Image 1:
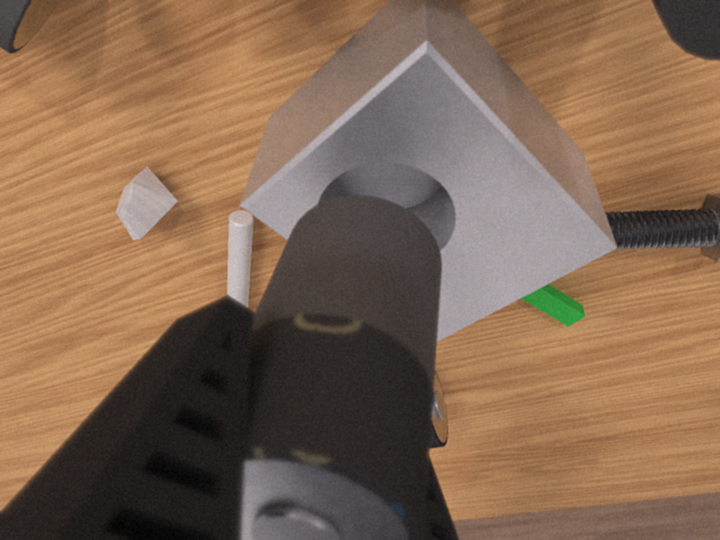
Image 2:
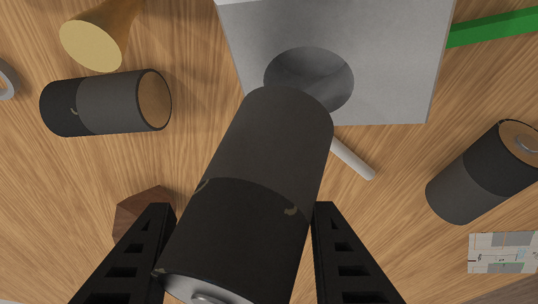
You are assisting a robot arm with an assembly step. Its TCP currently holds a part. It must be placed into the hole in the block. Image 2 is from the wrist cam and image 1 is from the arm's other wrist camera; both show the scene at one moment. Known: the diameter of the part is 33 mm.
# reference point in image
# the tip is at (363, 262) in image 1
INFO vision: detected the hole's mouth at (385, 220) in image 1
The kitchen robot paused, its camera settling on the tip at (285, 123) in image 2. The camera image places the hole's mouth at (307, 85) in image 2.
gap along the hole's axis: 20 mm
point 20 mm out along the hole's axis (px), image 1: (382, 280)

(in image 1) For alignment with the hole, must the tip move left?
no
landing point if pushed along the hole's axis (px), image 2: (291, 85)

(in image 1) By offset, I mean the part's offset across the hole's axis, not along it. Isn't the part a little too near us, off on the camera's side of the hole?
Yes

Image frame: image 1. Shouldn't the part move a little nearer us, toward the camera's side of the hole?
No
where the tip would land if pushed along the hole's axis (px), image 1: (368, 204)
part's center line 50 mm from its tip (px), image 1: (313, 460)

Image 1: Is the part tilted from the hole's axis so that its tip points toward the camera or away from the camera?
away

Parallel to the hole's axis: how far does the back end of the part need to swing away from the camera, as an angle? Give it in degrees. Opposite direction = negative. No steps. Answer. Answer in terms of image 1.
8.3

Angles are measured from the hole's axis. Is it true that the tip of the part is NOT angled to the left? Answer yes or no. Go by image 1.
yes

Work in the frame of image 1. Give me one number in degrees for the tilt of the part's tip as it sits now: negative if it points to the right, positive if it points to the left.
-5.2°
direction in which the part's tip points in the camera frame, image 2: [0.31, -0.74, 0.60]
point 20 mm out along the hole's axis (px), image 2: (304, 124)

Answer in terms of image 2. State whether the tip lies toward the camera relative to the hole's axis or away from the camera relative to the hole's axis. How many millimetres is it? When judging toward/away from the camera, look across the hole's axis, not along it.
away, 1 mm

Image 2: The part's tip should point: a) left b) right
a

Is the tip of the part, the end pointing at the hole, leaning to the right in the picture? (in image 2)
Yes
